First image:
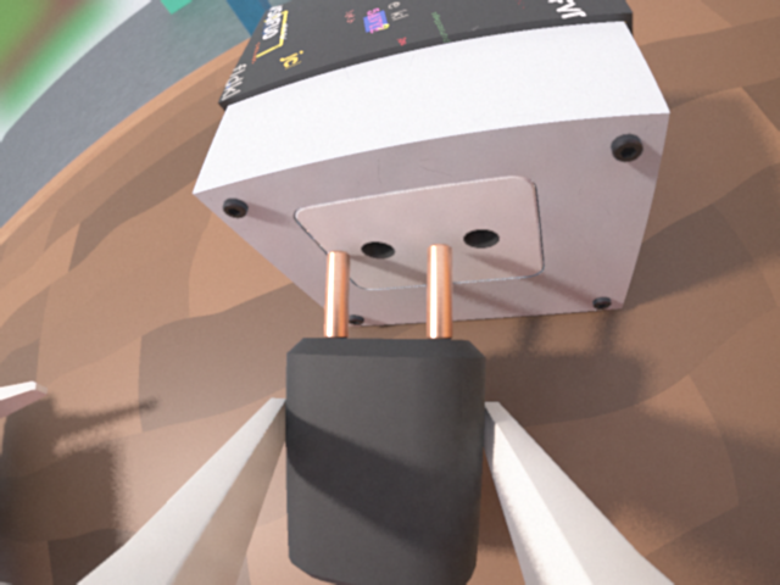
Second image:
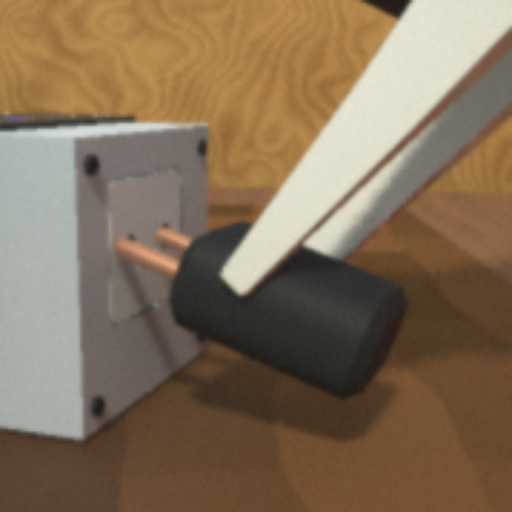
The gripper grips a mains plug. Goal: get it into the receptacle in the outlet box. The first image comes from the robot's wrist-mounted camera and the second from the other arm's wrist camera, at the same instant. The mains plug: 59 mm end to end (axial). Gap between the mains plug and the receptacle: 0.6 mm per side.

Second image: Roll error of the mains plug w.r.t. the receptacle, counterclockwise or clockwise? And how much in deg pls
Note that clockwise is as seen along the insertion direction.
1° clockwise

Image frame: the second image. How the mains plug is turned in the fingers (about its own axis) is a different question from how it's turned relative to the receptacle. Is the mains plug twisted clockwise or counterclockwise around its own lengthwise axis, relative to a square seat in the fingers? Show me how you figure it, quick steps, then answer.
Across its tip, its midline runs from (137, 248) to (142, 231)
Square in the fingers, that would run from (135, 248) to (143, 231)
So it's rolled about 20° counterclockwise
So: counterclockwise

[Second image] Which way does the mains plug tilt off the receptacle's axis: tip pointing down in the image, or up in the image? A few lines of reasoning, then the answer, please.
Tip at (139, 239)
50 mm back along its center line: (344, 328)
If it were straight, that would be at (361, 257)
The difference has a component of 72.5 px down in the image
At about 4.83 px/mm, that's 72.5 / 4.83 = 15.0 mm
Its rear end leans asin(15.0 / 50) = 17° that way, so its tip points up in the image
So: up

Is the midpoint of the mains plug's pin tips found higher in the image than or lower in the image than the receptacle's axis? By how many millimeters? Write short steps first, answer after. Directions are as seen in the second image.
Tip at (139, 239), receptacle at (148, 242)
Gap along the axis ≈ 1.1 mm
Pushed straight in, it lands at (135, 239)
Its miss has a component of 1.9 px up in the image
Scale that way ≈ 4.42 px/mm
Offset = 1.9 / 4.42 = 0.4 mm
So: 0.4 mm higher

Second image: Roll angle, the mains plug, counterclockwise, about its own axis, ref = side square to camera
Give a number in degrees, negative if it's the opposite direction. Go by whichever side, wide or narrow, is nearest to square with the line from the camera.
18

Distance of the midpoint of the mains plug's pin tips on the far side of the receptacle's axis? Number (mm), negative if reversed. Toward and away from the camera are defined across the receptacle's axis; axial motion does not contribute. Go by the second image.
-7.2

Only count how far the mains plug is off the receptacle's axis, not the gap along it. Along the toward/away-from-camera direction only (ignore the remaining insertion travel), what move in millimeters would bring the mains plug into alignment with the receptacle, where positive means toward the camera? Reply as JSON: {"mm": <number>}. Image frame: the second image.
{"mm": -7.2}

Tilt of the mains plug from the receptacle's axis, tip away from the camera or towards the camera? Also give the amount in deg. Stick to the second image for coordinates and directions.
1° towards

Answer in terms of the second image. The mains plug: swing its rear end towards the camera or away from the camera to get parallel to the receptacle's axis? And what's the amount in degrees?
1° towards
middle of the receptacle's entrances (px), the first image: (428, 244)
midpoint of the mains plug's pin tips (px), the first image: (387, 249)
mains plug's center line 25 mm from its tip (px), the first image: (384, 392)
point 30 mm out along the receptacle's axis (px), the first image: (419, 416)
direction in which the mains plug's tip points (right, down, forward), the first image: [0.02, -0.99, 0.13]
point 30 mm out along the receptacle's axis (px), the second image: (272, 252)
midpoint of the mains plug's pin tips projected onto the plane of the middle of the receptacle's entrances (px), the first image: (387, 244)
